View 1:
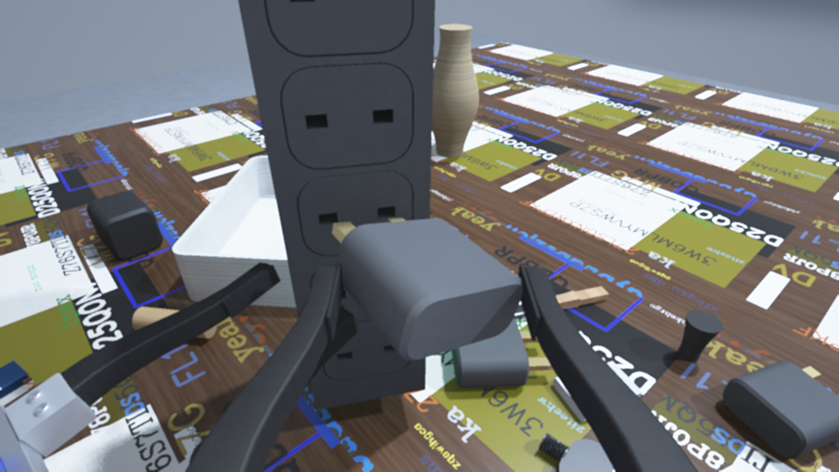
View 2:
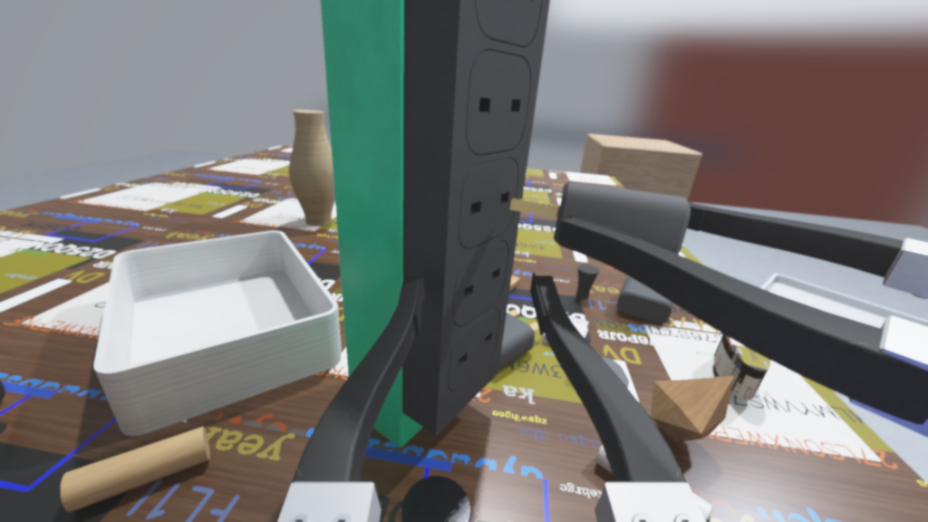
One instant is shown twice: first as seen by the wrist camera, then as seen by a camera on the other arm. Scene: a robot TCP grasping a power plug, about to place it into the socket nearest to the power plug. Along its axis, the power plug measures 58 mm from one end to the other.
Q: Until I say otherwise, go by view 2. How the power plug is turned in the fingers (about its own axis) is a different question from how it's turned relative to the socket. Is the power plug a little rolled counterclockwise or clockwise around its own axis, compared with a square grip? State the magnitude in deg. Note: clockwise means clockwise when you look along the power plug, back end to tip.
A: 15° clockwise

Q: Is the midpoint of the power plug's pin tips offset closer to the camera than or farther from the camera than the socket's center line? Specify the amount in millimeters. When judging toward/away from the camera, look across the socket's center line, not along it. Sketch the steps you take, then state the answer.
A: View 2: tip at (514, 203), socket at (491, 202)
View 1: tip at (367, 224), socket at (357, 215)
Let g be the gap along the axis, d the offset away from view 2's camera, and s the offset downward in view 2
s ≈ -2.0 mm
In view 2 it looks 9.0 mm out along the axis: 0.87 g + 0.5 d = 9.0
In view 1 it looks 2.7 mm across the axis (right is positive): 0.9 d - 0.44 s = 2.7
Solving: g = 9.2 mm, d = 2.0 mm
Answer: 2.0 mm farther

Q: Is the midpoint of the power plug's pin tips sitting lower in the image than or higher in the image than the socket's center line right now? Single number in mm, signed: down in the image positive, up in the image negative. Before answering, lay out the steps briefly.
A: Tip at (514, 203), socket at (491, 202)
Gap along the axis ≈ 9.2 mm
Pushed straight in, it lands at (494, 198)
Its miss has a component of 4.9 px up in the image
Scale that way ≈ 2.46 px/mm
Offset = 4.9 / 2.46 = 2.0 mm
Answer: -2.0

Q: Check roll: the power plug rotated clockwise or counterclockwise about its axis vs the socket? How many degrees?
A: 14° clockwise

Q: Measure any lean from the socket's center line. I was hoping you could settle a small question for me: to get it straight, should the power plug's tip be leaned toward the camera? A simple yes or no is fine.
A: No

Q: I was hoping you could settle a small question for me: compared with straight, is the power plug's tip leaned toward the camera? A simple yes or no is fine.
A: Yes

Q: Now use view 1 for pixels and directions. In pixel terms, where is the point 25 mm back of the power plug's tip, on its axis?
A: (405, 259)

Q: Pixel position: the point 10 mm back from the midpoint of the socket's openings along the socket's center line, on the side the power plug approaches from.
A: (361, 229)

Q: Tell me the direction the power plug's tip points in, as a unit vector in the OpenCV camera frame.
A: [-0.55, -0.49, 0.67]

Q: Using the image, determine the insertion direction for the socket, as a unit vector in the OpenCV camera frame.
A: [-0.22, -0.56, 0.80]

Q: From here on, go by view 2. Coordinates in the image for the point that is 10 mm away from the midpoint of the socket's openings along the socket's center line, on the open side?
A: (512, 208)

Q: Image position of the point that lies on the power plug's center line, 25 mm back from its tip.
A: (577, 213)

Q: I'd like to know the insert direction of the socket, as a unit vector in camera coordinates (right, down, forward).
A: [-0.80, -0.30, 0.51]

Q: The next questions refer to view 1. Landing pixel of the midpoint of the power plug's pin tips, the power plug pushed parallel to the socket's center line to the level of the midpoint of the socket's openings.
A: (364, 211)
